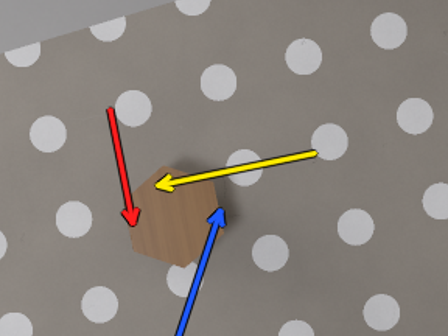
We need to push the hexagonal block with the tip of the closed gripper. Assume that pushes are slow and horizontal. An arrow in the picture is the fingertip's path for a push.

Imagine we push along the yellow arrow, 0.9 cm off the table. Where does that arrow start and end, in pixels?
From (314, 153) to (158, 185)

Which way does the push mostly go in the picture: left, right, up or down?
left

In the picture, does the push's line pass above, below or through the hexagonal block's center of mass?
Above it

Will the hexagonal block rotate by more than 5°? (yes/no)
yes
